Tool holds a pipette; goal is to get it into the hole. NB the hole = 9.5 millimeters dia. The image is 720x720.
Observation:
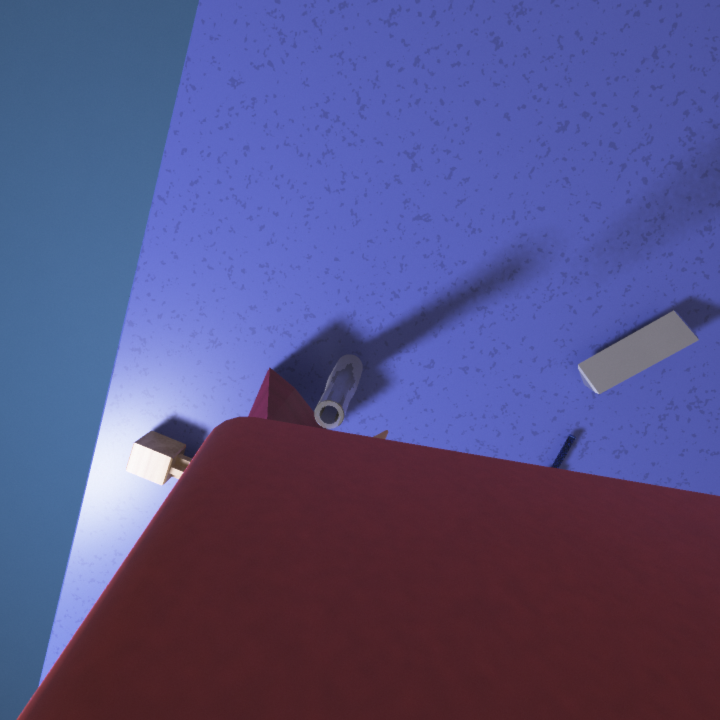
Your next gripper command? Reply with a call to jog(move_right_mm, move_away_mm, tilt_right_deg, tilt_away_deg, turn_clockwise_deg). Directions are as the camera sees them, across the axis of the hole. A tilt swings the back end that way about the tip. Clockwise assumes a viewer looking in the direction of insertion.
jog(-29.2, -1.2, 16, -1, 0)
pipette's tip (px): x=386, y=431
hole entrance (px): x=329, y=414
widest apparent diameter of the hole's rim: 19 px
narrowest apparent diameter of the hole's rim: 18 px
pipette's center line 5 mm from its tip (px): x=383, y=434
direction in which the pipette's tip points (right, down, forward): [0.34, -0.17, 0.92]
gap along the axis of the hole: 0.4 mm
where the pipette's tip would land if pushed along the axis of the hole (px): x=386, y=431
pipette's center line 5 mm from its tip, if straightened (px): x=386, y=435
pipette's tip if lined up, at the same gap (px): x=329, y=415
